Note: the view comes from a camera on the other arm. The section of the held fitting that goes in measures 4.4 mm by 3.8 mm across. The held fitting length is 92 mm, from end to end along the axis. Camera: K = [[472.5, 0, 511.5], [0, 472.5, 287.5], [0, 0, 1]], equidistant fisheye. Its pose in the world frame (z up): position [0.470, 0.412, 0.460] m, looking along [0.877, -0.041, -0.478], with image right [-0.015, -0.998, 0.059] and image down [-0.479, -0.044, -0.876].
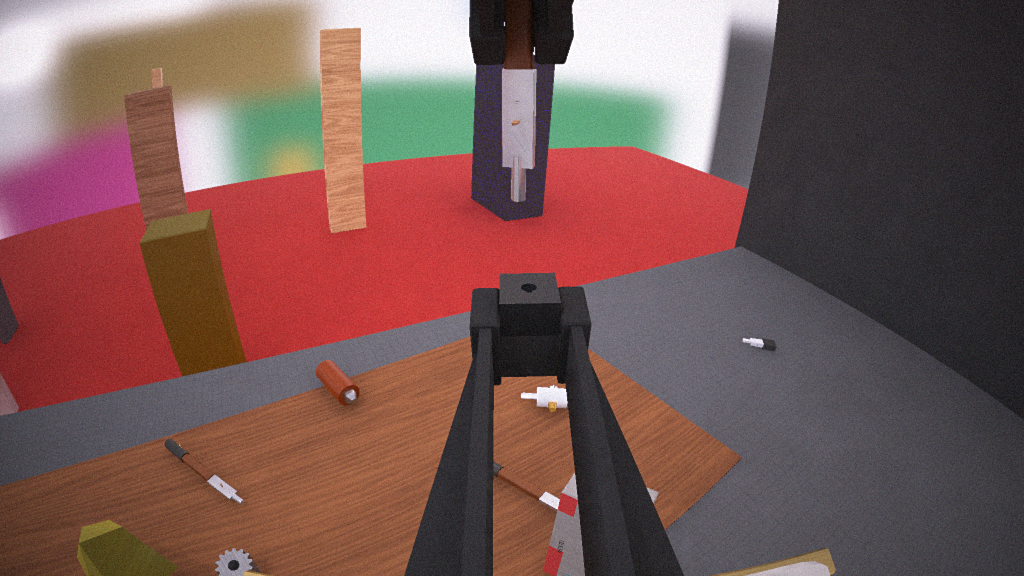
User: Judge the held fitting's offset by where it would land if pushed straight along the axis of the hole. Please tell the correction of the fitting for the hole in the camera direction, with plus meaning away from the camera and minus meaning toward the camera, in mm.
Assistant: -7.0 mm
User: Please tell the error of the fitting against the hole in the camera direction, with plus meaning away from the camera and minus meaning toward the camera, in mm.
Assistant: +7.0 mm
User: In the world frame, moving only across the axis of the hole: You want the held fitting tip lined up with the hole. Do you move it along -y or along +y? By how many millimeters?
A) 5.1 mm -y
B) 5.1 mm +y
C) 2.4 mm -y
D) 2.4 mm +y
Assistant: C
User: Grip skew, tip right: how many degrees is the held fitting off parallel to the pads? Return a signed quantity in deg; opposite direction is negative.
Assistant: -1
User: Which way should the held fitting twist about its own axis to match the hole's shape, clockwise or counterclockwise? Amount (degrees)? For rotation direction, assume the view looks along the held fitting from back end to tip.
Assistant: Hard to tell from this view: probably between 6° counterclockwise and 35° counterclockwise. A closer look or another angle would help.
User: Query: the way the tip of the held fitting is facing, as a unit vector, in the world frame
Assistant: [0.02, -0.06, -1.00]
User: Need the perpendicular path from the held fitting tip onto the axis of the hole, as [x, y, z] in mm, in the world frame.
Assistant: [-7.1, -2.4, 0.2]
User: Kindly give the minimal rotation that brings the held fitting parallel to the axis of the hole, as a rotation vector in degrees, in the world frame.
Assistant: [-1, 1, 0]
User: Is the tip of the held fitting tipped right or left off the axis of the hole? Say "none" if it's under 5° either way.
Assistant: none
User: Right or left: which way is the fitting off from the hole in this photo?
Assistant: It's off to the left.
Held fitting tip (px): (518, 199)
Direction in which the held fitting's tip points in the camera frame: [0.00, 0.87, 0.49]
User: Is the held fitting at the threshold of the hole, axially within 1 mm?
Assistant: No
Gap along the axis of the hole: 22.5 mm
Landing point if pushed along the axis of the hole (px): (518, 275)
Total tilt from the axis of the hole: 1°
